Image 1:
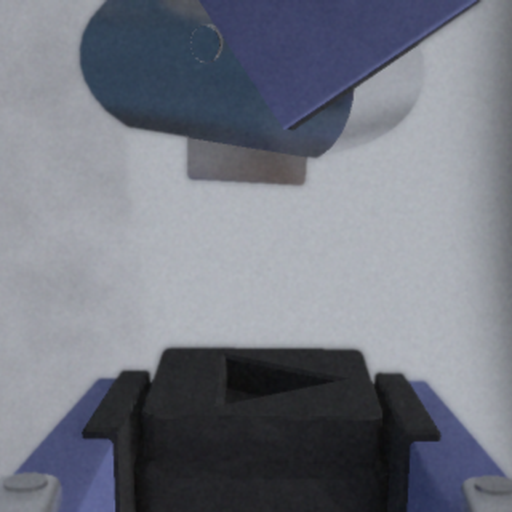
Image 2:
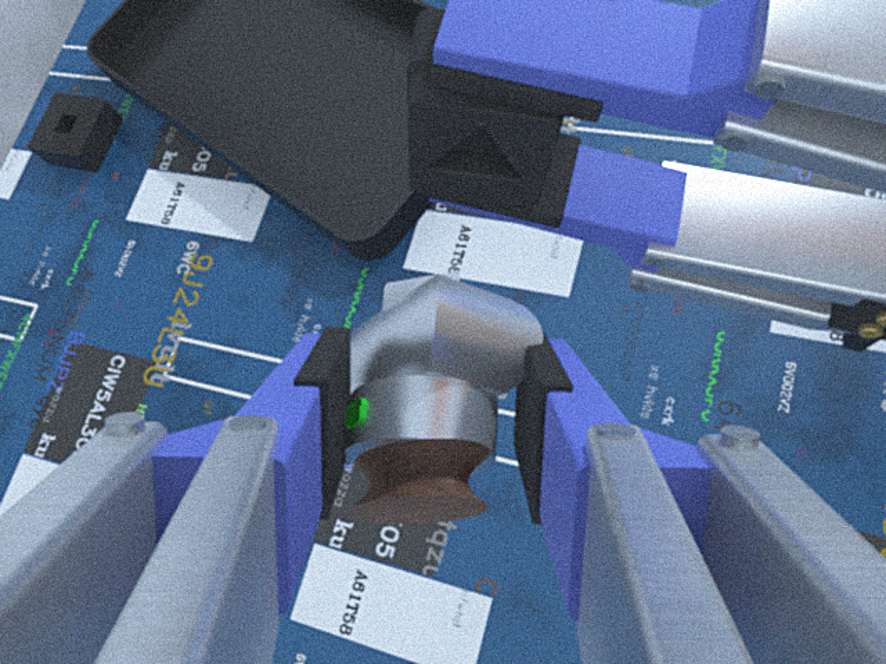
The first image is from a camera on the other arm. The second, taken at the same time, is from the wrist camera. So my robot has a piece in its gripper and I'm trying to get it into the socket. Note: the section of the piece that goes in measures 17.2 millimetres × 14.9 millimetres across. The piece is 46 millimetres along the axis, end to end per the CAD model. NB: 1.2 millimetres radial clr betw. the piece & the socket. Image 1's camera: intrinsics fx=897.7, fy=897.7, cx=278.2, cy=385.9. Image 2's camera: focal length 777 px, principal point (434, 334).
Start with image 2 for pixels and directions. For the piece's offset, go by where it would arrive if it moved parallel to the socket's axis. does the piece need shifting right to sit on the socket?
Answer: yes
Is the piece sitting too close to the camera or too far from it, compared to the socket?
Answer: Too far
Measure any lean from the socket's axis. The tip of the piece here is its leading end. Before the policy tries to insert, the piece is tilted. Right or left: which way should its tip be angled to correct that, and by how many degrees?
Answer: Right, 4 degrees
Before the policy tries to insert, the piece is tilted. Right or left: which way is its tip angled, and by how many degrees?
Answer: Left, 4 degrees
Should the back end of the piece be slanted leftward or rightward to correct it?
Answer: It should be slanted leftward.
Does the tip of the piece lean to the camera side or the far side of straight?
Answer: It leans to the far side, by 2°.
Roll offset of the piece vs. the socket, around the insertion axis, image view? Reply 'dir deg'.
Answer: cw 31
